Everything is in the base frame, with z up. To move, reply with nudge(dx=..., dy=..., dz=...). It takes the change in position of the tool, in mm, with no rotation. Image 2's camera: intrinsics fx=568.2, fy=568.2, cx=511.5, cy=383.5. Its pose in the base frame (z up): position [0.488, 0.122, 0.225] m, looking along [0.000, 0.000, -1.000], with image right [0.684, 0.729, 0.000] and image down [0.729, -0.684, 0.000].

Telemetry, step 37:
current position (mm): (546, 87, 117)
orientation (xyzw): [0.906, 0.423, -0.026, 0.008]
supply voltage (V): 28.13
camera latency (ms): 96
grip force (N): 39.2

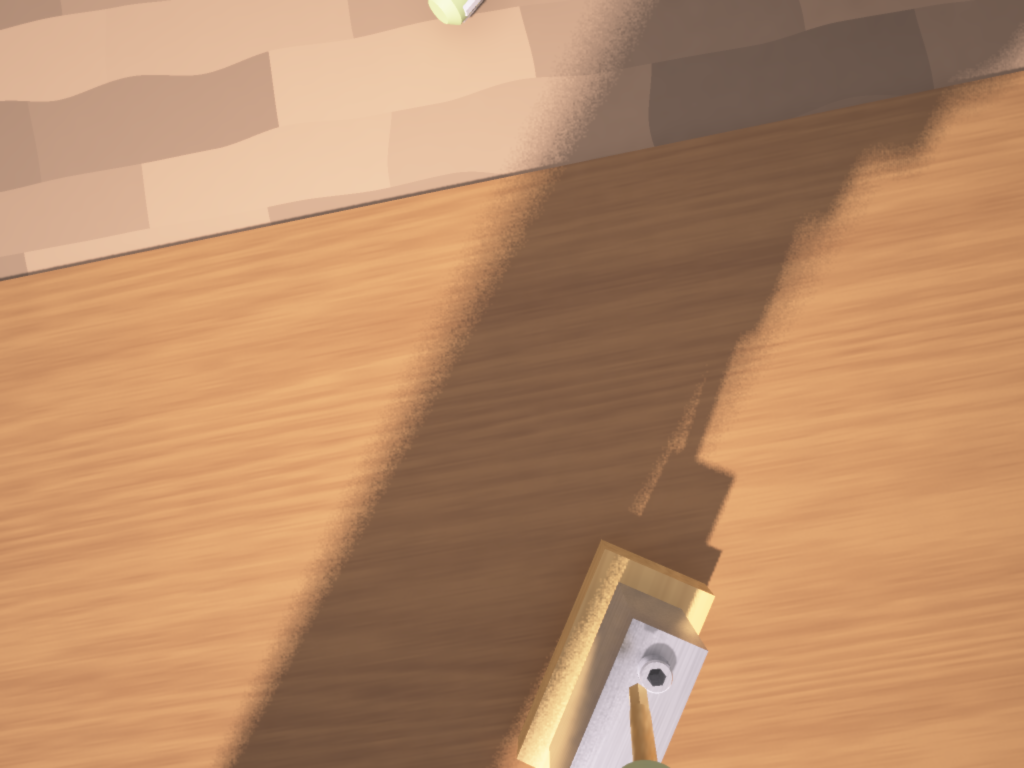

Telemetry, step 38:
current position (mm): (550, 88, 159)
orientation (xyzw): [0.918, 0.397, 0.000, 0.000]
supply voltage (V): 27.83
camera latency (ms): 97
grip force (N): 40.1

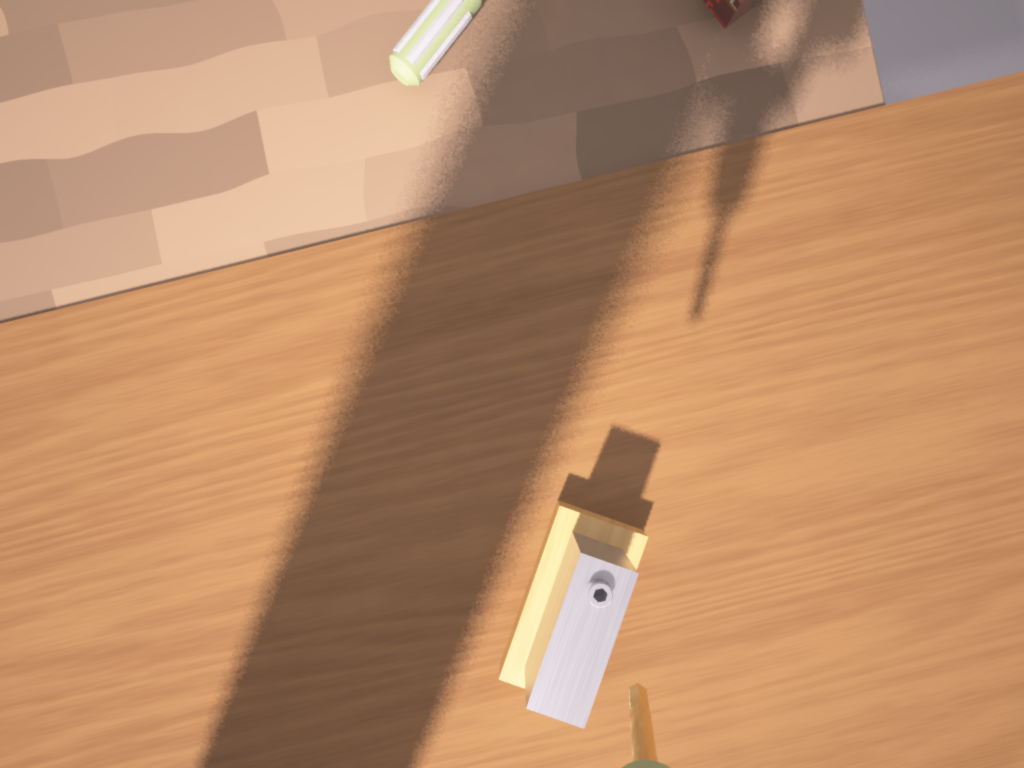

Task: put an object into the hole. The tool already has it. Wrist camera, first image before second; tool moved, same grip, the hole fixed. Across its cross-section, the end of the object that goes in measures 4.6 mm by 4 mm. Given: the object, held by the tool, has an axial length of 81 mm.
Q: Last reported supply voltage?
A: 27.83 V
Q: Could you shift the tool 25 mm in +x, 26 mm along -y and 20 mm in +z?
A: nudge(dx=25, dy=-26, dz=20)
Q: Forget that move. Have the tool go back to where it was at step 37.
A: nudge(dx=-4, dy=-1, dz=-42)
